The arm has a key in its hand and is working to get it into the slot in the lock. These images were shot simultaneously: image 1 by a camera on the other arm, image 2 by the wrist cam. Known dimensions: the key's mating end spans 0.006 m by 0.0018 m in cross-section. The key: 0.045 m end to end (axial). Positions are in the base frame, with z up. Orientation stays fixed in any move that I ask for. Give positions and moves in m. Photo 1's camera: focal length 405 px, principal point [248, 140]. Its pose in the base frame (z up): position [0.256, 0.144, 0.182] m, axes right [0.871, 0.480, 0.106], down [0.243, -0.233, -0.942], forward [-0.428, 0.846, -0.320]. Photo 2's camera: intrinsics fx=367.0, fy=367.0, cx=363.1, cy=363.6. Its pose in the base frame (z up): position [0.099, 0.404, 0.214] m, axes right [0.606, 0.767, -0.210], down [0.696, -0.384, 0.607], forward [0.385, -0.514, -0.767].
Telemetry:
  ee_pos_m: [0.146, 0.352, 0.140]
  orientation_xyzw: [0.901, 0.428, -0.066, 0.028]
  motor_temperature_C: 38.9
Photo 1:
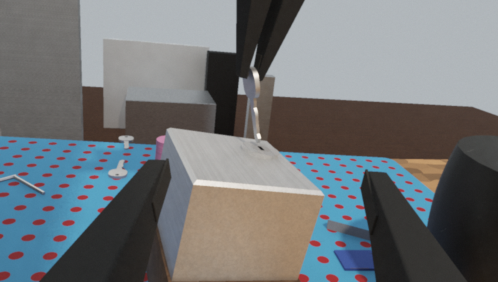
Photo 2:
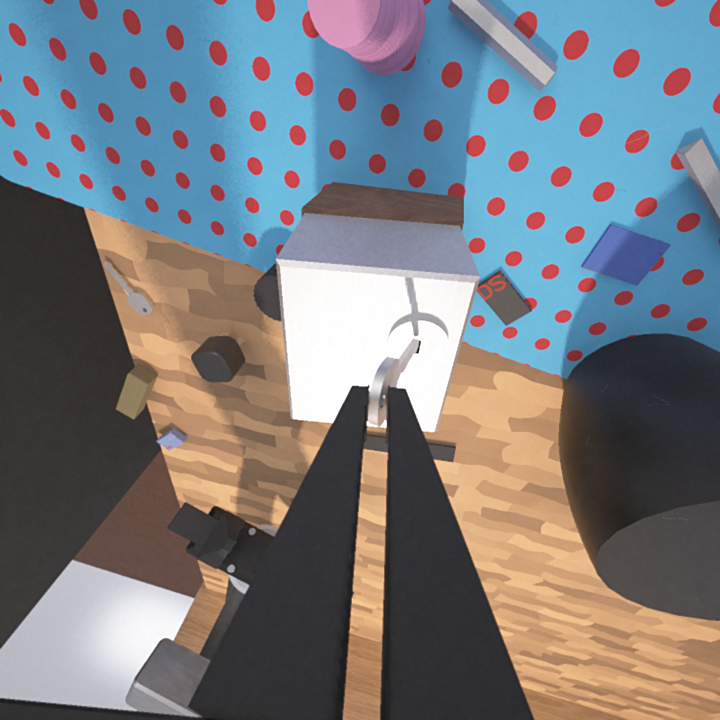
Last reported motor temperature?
38.9 C

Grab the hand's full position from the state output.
[0.146, 0.352, 0.140]

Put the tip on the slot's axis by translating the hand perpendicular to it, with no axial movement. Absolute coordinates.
[0.149, 0.350, 0.140]
